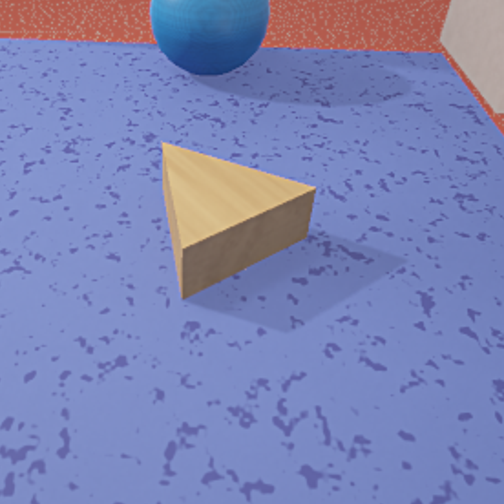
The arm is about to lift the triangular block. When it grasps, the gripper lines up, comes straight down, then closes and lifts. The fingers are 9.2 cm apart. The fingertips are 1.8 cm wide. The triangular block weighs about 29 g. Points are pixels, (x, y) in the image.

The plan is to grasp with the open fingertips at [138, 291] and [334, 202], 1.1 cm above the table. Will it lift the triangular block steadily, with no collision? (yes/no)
yes
